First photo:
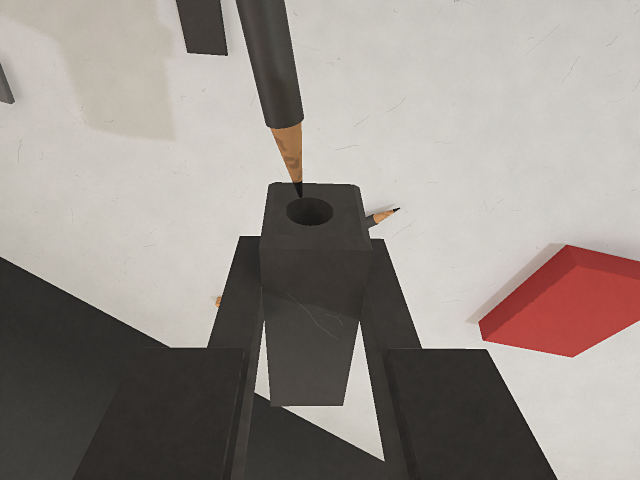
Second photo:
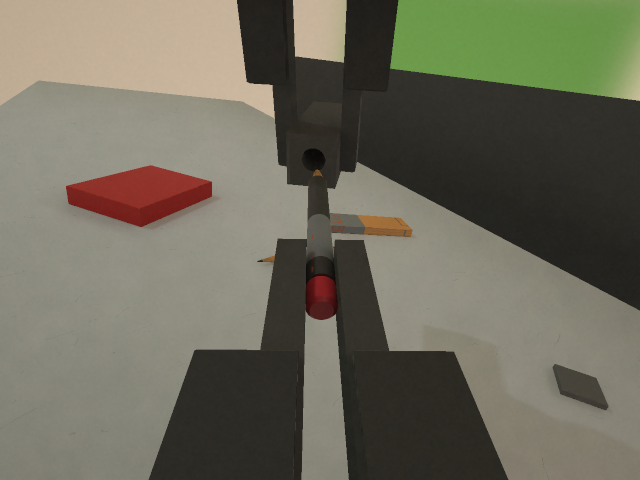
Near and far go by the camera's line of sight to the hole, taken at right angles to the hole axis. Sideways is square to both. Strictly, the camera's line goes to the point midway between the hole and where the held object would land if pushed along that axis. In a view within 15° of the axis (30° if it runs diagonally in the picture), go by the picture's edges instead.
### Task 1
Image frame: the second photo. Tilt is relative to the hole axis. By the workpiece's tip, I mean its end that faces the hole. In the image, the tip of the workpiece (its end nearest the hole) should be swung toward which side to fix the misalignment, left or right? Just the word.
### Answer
right
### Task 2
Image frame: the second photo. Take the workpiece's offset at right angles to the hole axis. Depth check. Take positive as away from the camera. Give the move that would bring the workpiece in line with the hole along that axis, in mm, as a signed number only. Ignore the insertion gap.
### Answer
-2.1
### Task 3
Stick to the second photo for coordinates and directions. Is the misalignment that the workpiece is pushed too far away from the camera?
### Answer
Yes
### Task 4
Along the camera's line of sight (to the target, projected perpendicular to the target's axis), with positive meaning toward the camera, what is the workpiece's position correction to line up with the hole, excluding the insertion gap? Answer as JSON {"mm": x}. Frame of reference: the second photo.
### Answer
{"mm": 2.1}
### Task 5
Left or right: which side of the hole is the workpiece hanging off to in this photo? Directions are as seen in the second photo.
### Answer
right
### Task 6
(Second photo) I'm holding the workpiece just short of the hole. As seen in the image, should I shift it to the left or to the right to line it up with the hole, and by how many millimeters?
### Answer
To the left, 3.2 mm
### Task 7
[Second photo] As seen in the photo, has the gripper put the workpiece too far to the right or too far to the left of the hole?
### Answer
It has put it too far to the right.
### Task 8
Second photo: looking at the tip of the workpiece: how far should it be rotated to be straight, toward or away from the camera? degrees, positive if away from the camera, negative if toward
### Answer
-6°
